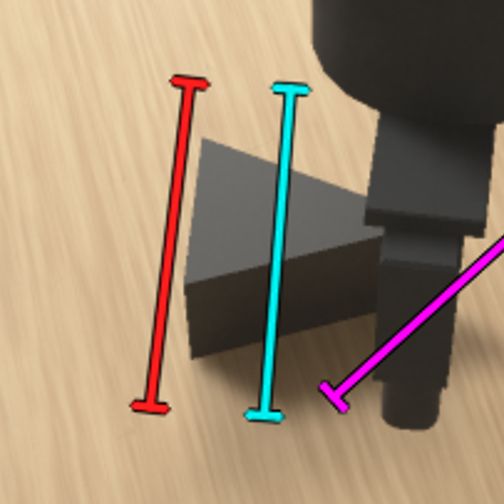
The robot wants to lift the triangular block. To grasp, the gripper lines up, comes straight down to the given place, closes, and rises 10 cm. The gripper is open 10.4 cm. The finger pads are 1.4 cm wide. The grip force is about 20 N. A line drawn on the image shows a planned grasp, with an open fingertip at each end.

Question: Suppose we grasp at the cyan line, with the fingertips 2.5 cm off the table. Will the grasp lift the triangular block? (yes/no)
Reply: yes
